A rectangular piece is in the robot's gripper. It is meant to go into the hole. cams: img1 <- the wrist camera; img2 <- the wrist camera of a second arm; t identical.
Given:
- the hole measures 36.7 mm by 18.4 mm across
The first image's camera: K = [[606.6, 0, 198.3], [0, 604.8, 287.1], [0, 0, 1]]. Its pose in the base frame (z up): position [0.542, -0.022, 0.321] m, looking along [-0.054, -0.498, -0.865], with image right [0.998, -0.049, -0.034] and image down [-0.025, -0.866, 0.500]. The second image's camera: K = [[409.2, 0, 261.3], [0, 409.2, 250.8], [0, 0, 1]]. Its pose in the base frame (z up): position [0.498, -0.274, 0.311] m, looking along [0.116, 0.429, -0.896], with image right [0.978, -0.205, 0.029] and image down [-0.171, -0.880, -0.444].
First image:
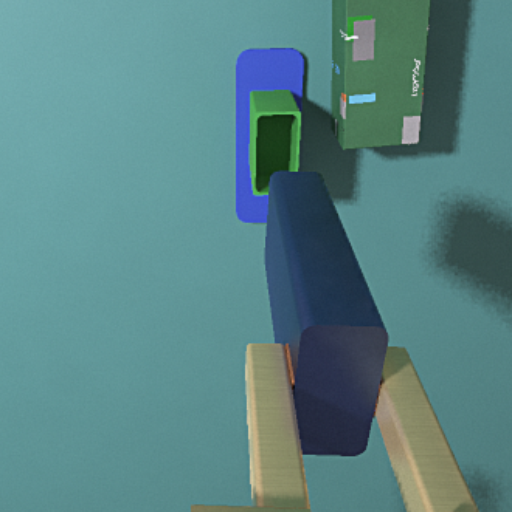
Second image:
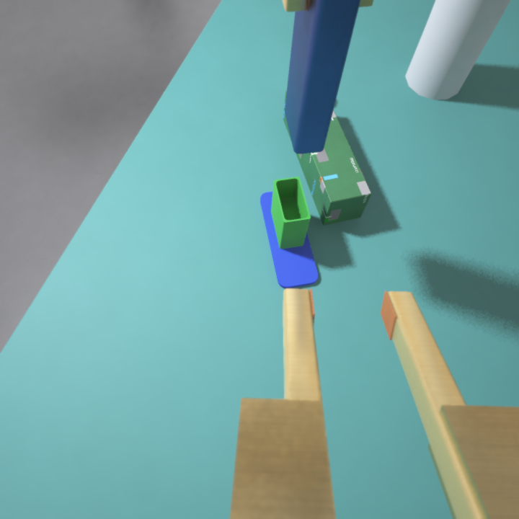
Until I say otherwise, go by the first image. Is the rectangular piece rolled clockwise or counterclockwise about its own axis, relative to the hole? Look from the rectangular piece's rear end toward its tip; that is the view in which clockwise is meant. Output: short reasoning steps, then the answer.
Across its tip, its midline runs from [266, 220] to [318, 221]
Matched to the hole, that would run from [266, 221] to [318, 220]
So it's rolled about 2° clockwise
=> clockwise
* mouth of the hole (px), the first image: [276, 154]
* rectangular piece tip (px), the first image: [292, 221]
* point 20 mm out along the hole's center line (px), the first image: [279, 169]
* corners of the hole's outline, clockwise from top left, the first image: [256, 115], [298, 114], [294, 192], [255, 192]
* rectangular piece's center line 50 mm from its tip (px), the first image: [310, 293]
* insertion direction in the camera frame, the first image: [0.03, -0.50, 0.87]
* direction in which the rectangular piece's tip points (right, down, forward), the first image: [0.03, -0.50, 0.86]
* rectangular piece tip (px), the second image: [303, 129]
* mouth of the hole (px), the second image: [291, 198]
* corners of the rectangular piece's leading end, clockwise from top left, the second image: [283, 108], [312, 105], [324, 151], [294, 154]
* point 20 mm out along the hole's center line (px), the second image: [294, 183]
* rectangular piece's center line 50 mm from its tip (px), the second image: [316, 57]
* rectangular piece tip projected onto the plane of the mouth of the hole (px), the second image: [291, 198]
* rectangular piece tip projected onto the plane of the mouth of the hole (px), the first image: [276, 155]
